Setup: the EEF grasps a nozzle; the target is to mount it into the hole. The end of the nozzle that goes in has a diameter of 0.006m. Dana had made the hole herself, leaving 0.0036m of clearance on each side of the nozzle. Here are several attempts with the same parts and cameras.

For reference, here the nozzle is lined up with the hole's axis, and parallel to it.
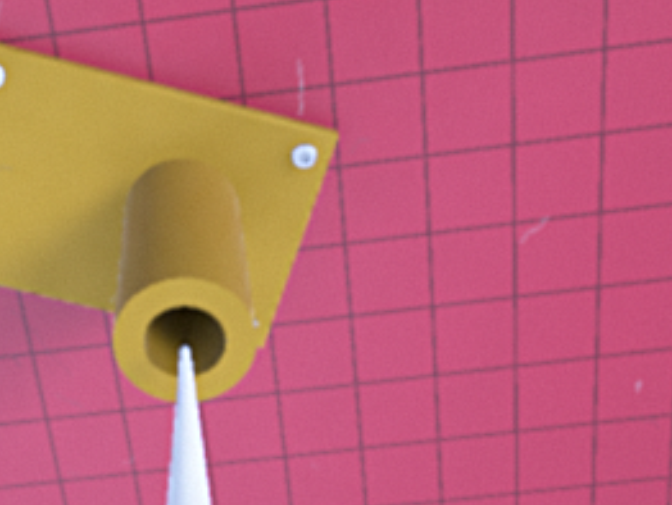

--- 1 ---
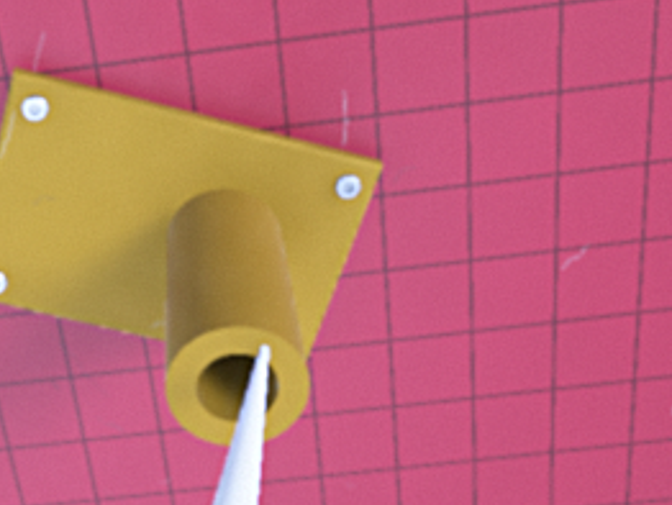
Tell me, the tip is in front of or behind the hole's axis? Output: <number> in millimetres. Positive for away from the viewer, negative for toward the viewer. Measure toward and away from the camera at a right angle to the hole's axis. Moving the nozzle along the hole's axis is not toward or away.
-7.1
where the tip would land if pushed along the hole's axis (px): [264, 347]
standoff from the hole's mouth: 0.3 mm

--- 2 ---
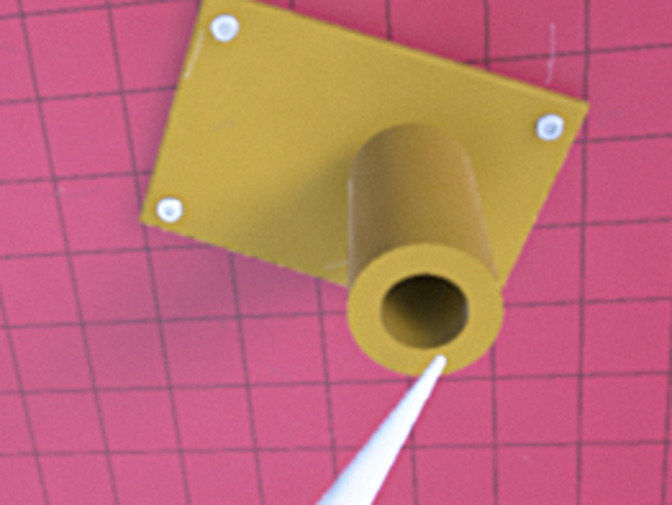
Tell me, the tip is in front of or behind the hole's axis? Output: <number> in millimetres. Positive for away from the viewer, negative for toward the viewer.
5.2
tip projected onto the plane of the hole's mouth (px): [438, 340]
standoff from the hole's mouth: 5.4 mm

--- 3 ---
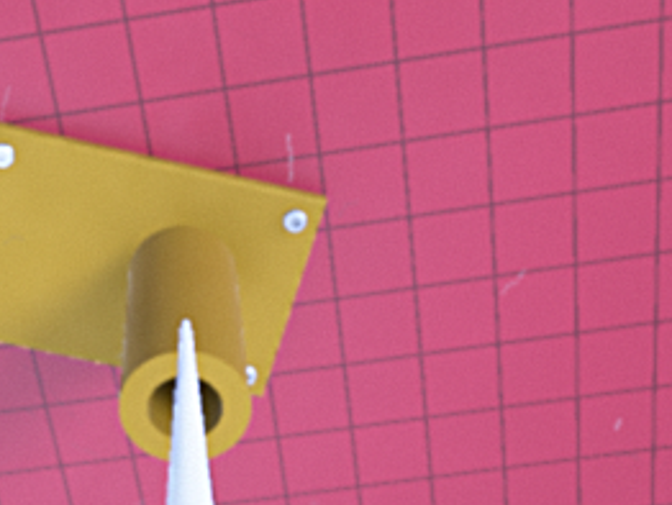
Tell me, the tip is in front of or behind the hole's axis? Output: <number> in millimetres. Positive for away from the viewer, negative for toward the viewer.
-23.4
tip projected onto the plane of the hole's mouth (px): [184, 289]
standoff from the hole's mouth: 11.4 mm

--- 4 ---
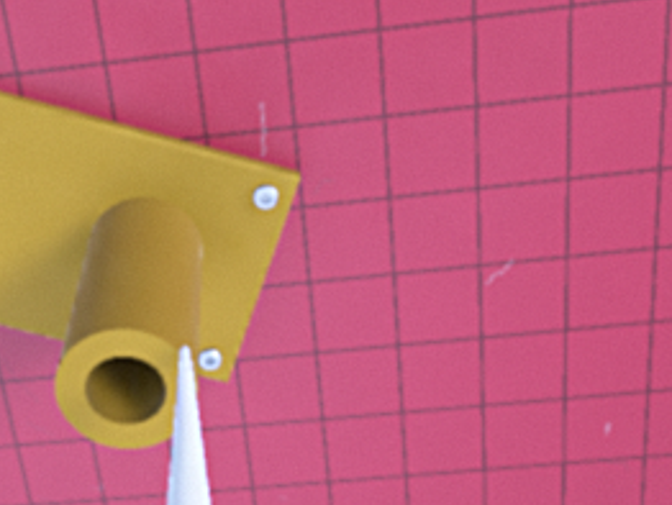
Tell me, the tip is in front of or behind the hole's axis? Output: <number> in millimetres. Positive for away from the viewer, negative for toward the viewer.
-9.1
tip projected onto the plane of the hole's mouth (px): [185, 348]
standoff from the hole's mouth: 0.5 mm

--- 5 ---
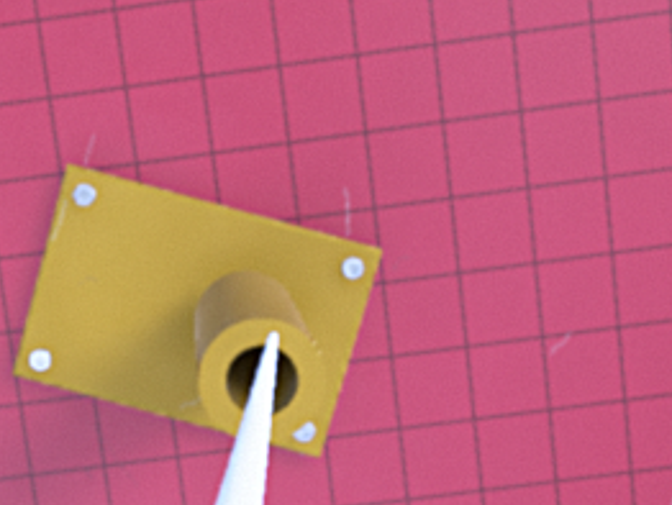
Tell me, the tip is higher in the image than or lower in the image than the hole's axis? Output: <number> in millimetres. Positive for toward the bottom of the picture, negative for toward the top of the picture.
-14.5
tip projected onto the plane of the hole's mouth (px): [260, 301]
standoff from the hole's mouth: 27.2 mm

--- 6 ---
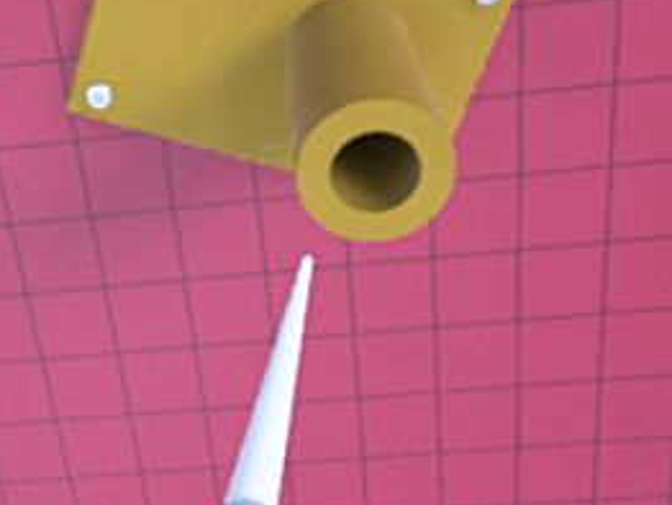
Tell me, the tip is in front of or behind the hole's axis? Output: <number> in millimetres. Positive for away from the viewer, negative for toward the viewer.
9.5
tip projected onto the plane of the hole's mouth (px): [305, 241]
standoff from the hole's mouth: 5.6 mm

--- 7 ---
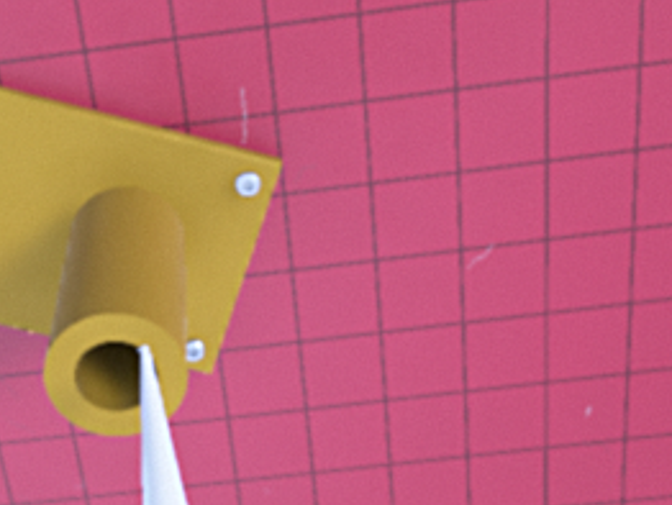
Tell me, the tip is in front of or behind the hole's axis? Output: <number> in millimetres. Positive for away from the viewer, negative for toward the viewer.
-5.6
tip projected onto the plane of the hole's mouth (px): [144, 348]
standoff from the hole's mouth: 0.2 mm
